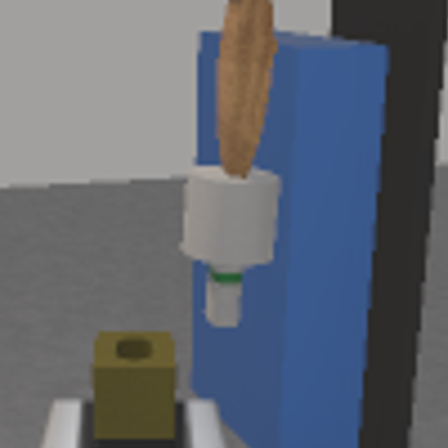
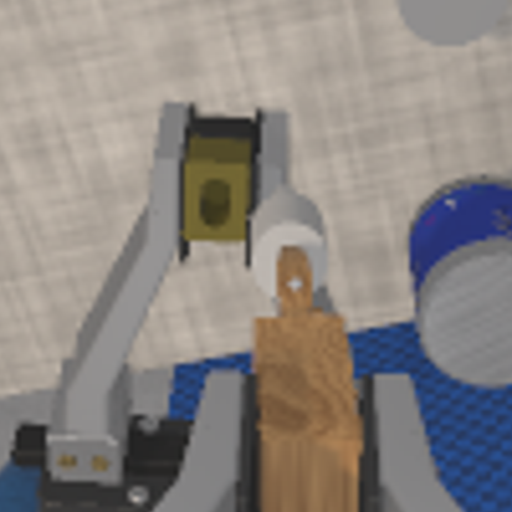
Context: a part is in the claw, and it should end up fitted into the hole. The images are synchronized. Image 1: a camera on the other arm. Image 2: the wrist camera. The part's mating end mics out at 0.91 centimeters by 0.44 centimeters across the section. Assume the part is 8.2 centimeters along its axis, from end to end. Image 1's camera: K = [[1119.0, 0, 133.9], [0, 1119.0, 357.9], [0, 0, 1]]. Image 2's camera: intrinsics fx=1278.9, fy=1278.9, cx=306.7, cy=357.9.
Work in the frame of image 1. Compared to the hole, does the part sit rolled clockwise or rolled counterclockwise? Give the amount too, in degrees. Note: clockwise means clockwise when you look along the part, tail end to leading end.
Hard to tell from this view: somewhere between 13° clockwise and 15° counterclockwise. I'd look again from closer, or from another side.
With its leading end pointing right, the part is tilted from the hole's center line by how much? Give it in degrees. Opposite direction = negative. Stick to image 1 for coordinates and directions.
-4
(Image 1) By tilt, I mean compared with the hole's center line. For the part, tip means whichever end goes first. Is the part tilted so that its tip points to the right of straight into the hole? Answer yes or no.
no
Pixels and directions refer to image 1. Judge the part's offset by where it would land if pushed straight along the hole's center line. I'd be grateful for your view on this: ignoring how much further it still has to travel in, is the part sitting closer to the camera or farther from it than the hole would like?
farther
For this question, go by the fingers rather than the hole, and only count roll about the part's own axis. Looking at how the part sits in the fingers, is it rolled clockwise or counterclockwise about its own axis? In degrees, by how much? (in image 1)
Can't tell exactly from this view: somewhere between 15° clockwise and 14° counterclockwise. I'd look again from closer, or from another side.
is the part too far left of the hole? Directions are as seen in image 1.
no
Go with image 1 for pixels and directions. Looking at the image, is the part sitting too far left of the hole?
No
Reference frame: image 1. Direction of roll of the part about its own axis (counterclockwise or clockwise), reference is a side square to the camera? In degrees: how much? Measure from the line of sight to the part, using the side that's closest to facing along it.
Unclear from this view: somewhere between 21° clockwise and 14° counterclockwise. A closer look or another angle would help.
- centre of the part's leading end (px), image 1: (221, 319)
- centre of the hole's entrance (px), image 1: (134, 348)
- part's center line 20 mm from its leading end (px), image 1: (232, 187)
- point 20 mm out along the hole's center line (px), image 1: (134, 217)
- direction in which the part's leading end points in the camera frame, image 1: [-0.06, 0.95, 0.32]
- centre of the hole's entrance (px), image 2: (215, 203)
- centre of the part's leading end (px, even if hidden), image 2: (284, 205)
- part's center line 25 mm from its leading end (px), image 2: (291, 271)
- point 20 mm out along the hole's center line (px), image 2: (208, 253)
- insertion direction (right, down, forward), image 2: [0.00, -0.55, 0.84]
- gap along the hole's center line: 4 mm
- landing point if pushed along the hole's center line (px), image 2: (285, 196)
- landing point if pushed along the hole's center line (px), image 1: (220, 343)
